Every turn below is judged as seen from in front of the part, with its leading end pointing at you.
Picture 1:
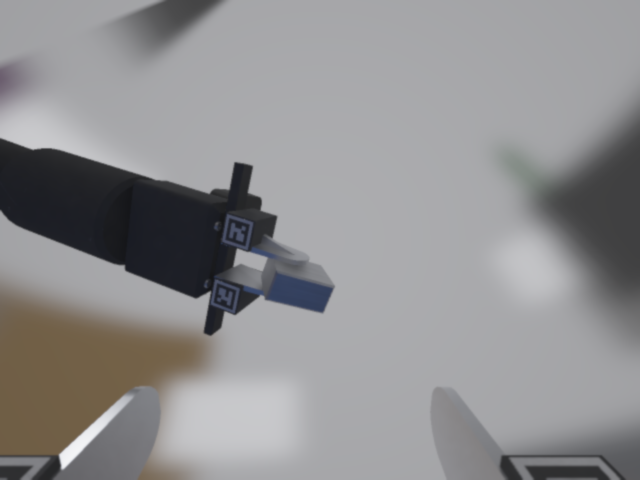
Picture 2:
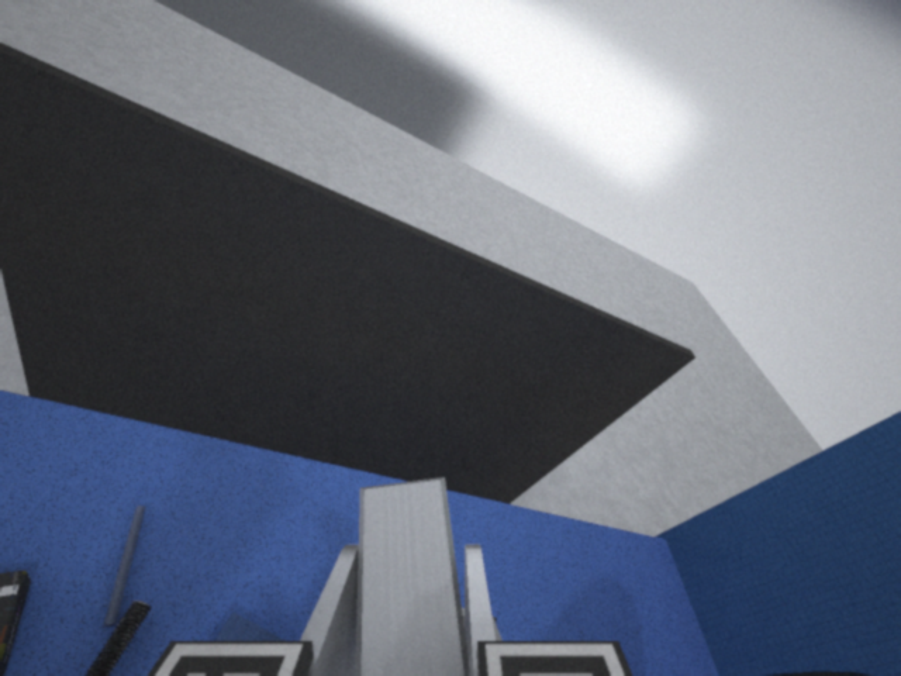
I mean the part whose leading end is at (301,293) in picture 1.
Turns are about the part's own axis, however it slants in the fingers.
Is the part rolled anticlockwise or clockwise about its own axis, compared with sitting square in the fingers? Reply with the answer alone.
Clockwise

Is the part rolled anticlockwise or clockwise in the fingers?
Clockwise
